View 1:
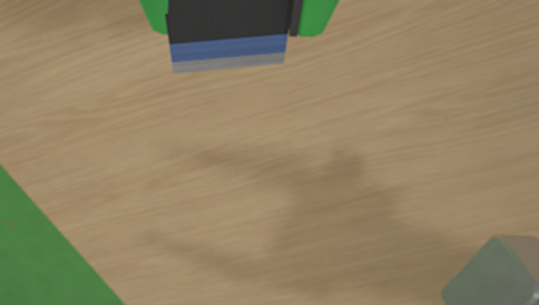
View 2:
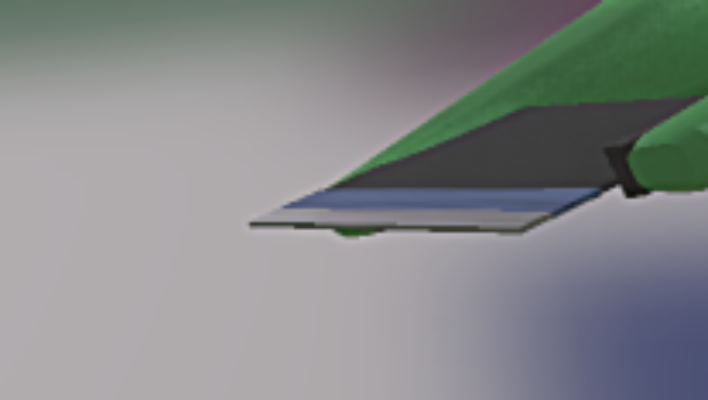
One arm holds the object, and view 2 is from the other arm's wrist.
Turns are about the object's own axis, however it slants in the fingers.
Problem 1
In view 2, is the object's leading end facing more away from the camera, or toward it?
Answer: toward
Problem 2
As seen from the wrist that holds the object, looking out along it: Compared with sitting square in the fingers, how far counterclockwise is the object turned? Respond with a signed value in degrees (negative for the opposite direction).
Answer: 8
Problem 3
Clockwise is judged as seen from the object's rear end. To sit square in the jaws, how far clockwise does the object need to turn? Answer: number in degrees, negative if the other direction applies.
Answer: 8
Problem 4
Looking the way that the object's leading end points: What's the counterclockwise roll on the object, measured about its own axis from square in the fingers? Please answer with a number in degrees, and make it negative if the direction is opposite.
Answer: 8
